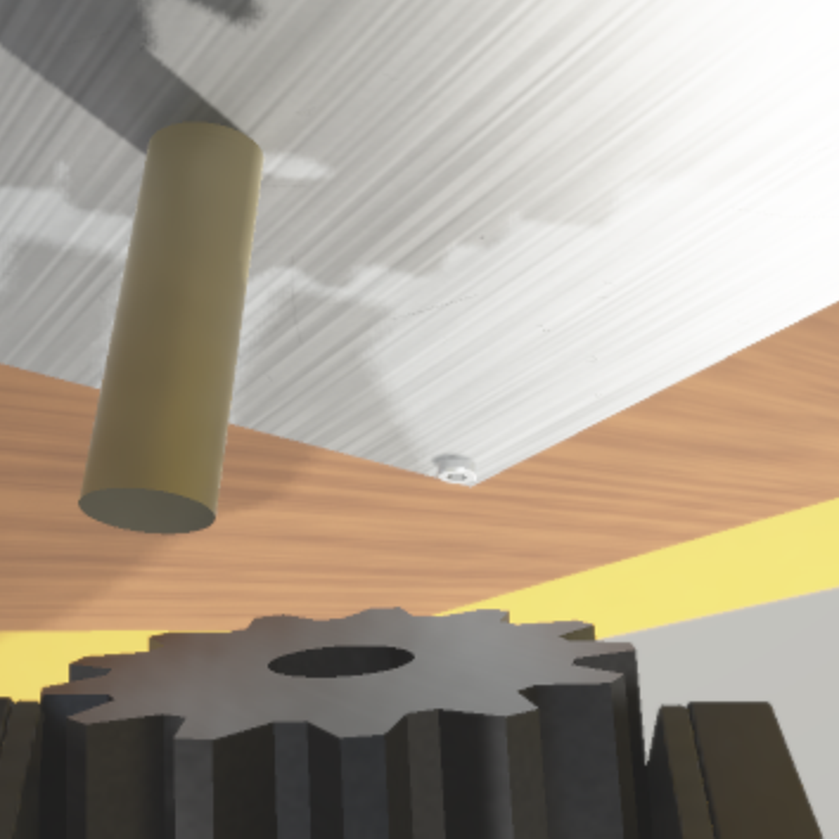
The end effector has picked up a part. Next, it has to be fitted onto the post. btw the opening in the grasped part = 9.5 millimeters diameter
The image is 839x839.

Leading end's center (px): (341, 660)
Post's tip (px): (147, 511)
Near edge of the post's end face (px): (145, 488)
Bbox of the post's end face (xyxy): [78, 487, 215, 533]
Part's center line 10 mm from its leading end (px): (348, 834)
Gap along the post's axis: 8 mm
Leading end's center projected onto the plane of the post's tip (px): (350, 533)

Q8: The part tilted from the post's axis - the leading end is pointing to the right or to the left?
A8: Left

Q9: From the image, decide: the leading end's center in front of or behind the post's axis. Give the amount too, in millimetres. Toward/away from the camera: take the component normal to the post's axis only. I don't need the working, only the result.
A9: 0 mm

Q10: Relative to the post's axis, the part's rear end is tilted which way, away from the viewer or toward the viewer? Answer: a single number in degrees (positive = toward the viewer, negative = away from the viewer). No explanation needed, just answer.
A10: -23

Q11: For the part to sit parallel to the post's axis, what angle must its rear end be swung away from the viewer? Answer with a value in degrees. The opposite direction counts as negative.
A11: -23
